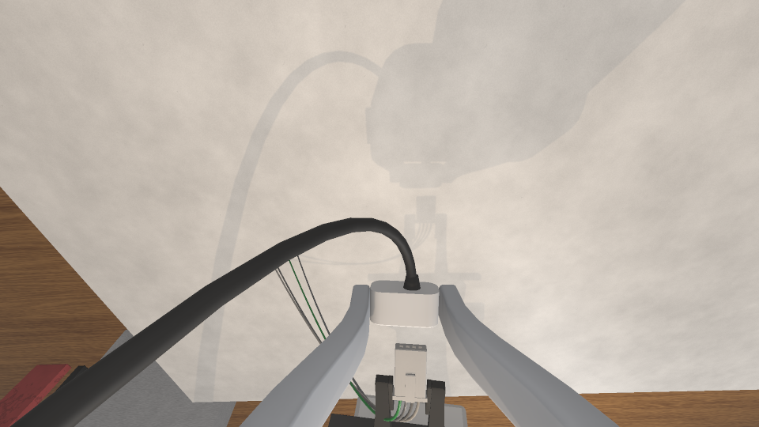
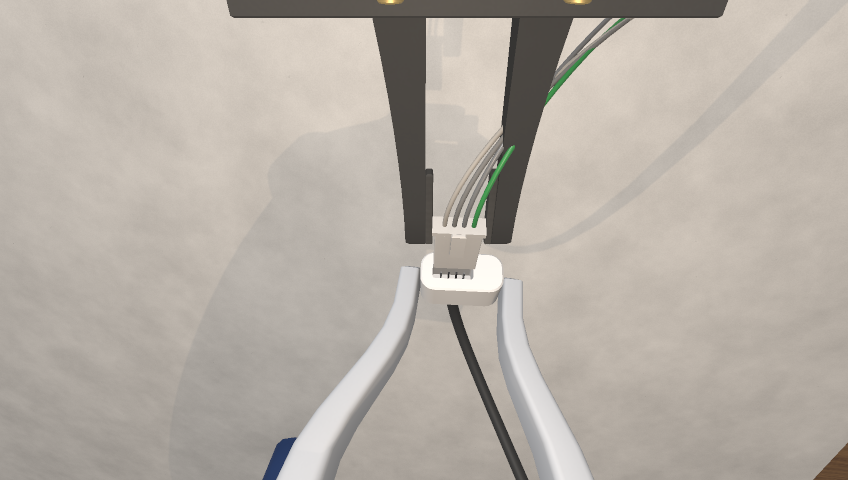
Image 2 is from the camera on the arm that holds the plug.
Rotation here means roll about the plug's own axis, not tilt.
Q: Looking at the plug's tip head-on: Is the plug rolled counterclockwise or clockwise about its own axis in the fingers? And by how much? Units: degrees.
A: counterclockwise, 3°
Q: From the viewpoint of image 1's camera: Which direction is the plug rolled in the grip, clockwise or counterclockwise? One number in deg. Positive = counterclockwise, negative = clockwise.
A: 3
